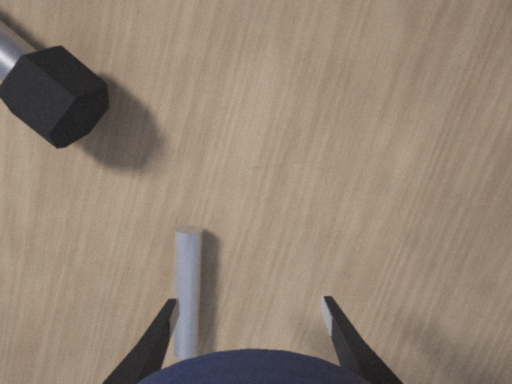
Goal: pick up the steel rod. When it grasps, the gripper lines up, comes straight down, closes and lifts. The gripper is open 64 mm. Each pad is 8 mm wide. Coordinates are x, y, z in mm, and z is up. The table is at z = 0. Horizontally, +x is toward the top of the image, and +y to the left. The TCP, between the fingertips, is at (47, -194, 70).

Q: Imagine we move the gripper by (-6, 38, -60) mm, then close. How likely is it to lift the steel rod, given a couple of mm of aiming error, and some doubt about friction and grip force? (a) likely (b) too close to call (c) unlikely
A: b

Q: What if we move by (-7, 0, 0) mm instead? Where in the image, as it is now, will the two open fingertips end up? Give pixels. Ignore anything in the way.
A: (180, 319) and (320, 317)

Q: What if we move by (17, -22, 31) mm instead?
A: (223, 308) and (403, 305)

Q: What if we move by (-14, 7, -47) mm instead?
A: (183, 285) and (291, 283)

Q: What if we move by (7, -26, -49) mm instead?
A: (239, 250) and (348, 249)
